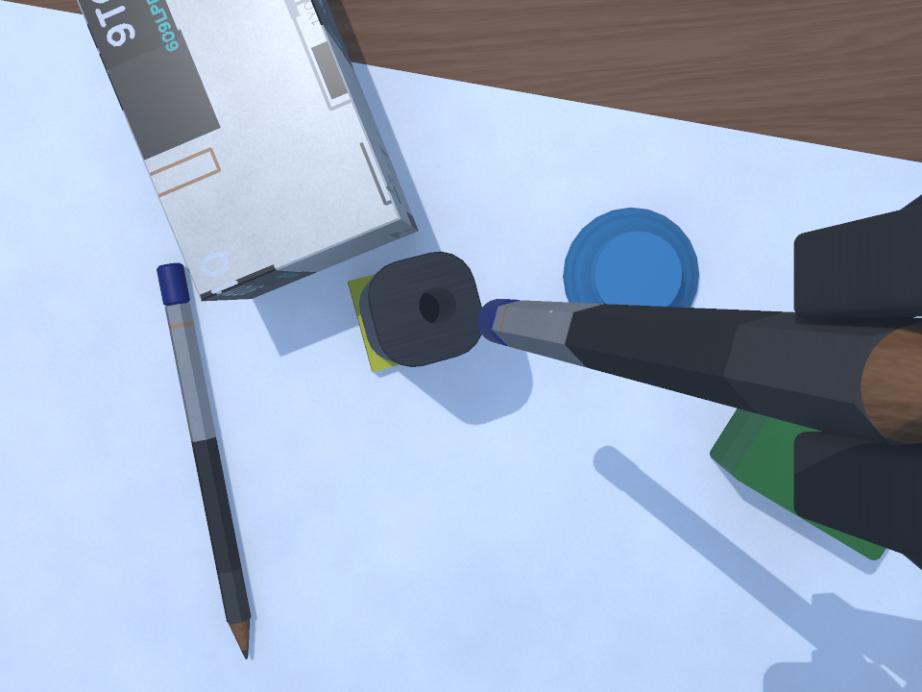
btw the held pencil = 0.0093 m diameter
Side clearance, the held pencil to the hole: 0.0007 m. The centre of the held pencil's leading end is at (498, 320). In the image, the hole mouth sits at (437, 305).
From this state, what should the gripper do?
Swing the held pencil's back end 3 deg up in the image, pivoting on its leading end. Move the held pencil 4.1 mm left and 5.5 mm up in the image. Then slide it straight in.
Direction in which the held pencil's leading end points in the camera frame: [-0.18, -0.06, 0.98]
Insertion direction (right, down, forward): [-0.15, -0.01, 0.99]

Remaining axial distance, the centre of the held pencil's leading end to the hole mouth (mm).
Hard to tell from nearly end-on: about 51 to 78 mm. A look from the side would help.
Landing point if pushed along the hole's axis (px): (452, 324)
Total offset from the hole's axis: 6.9 mm
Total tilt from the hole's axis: 3 deg
